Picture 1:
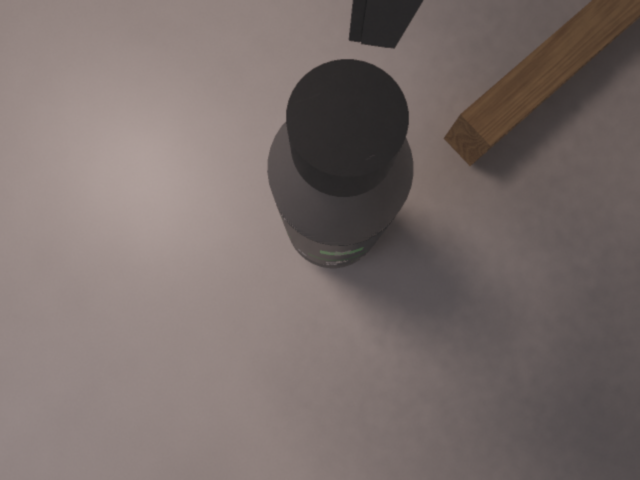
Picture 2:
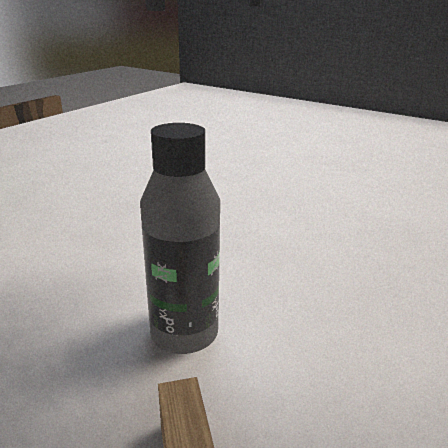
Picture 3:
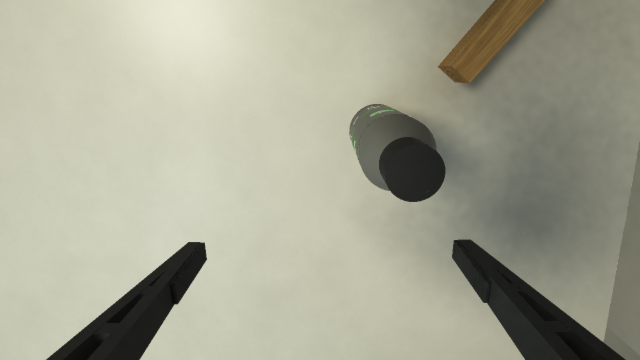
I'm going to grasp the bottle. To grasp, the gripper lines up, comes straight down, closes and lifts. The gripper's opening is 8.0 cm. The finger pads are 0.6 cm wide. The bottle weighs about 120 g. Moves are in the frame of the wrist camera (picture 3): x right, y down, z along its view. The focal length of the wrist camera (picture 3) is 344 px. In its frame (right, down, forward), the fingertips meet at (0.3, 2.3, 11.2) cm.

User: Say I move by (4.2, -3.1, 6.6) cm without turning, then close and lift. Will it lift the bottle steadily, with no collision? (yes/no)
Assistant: yes
